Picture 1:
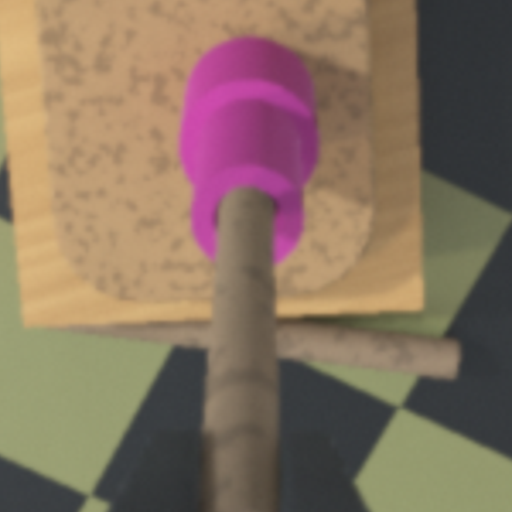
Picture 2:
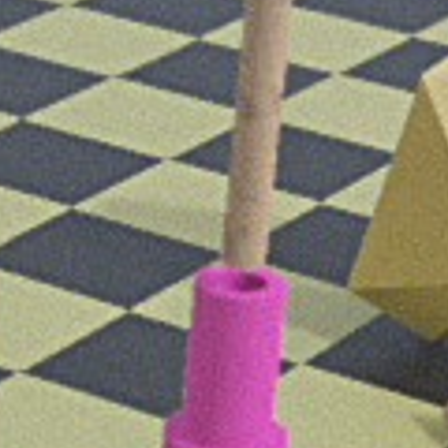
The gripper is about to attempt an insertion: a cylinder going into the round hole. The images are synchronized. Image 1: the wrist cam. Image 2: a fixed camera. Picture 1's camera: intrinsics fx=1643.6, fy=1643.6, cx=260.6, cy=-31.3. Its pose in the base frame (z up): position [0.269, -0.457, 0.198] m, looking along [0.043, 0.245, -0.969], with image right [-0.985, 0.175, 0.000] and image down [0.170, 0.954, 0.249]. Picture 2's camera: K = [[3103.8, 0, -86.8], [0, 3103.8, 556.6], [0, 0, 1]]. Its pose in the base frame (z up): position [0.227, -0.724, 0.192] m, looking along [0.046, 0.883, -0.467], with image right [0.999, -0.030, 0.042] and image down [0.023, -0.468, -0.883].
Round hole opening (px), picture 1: (247, 219)
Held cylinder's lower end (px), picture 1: (246, 211)
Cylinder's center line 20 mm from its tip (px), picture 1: (244, 306)
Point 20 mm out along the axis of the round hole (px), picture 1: (245, 317)
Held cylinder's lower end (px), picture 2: (242, 261)
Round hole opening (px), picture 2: (240, 281)
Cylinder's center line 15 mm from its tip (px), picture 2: (255, 136)
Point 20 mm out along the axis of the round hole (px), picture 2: (256, 115)
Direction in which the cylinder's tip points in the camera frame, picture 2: [-0.04, 0.87, 0.49]
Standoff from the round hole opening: 3 mm
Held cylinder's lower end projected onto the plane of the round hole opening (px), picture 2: (240, 288)
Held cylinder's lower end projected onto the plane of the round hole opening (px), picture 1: (246, 197)
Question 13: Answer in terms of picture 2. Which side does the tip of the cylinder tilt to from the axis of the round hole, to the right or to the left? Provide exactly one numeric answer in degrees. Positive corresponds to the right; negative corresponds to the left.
0
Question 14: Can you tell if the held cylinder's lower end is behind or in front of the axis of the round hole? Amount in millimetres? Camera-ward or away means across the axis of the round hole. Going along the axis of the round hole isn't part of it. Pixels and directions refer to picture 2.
2 mm in front
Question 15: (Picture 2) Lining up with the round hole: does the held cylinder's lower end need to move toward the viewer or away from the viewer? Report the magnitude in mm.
2 mm away
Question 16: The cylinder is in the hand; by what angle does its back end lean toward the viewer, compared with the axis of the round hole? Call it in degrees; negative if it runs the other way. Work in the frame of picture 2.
1
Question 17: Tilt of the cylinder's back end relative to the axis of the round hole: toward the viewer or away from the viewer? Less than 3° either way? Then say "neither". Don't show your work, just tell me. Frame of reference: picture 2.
neither
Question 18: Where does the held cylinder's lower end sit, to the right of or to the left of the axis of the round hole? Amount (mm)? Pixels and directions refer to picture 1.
0 mm
